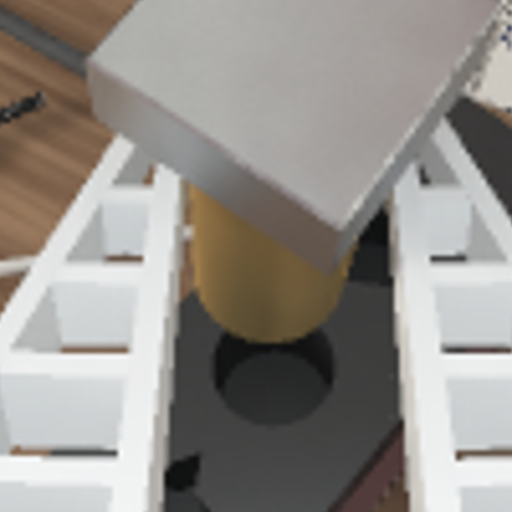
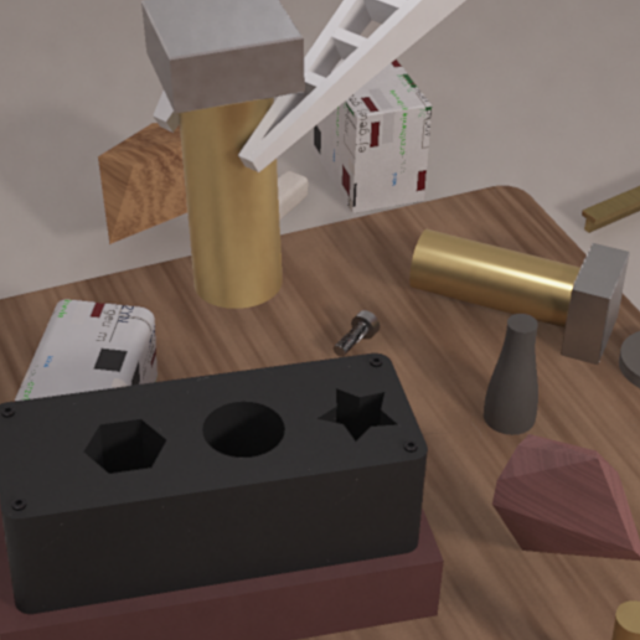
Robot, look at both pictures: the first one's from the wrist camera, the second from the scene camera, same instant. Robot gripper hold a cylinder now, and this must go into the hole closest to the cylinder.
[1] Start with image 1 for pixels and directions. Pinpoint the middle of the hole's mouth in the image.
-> [273, 366]

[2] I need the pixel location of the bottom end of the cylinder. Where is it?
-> [269, 269]

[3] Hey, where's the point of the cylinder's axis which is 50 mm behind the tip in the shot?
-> [283, 154]

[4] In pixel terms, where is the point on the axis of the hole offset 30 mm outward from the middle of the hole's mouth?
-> [272, 330]

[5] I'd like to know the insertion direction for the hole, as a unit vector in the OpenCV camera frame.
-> [0.02, 0.42, 0.91]

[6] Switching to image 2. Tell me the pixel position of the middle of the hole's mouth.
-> [243, 429]

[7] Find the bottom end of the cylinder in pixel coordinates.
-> [238, 281]

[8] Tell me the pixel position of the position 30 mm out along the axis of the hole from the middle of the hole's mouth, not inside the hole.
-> [243, 358]

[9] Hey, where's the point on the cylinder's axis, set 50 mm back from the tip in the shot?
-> [228, 135]

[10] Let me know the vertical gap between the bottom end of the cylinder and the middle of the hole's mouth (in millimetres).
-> 61.2 mm

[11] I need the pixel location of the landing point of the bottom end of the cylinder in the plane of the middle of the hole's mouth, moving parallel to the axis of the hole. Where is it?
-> [239, 433]

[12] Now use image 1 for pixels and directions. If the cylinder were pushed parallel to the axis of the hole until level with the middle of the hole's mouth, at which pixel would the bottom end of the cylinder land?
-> [272, 356]

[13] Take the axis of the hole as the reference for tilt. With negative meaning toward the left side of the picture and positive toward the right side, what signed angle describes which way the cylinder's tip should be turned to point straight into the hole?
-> +3°

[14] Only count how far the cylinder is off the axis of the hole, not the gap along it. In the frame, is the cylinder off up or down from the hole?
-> up

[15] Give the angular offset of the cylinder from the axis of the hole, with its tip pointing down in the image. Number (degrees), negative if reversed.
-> +1

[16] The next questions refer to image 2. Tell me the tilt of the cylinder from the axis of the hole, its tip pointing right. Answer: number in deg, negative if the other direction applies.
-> +3

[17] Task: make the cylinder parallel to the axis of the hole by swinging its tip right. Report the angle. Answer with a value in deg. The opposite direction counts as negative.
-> -3
